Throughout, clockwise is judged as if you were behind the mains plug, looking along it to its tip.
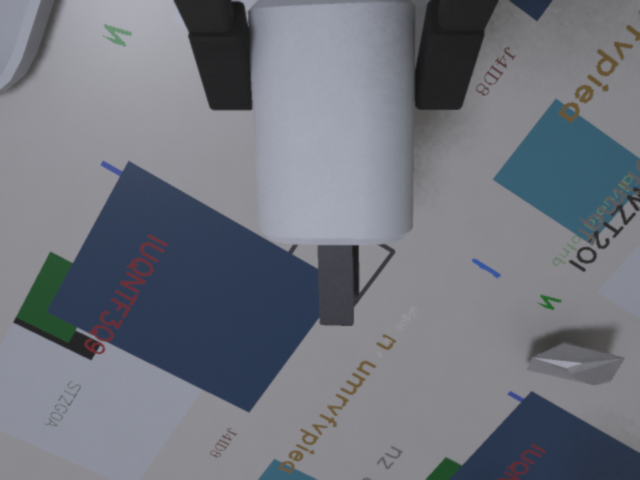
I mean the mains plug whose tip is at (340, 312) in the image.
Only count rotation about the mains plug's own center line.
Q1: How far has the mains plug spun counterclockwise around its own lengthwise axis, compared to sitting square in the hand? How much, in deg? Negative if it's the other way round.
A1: -7

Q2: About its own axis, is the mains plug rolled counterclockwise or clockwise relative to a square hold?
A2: Clockwise
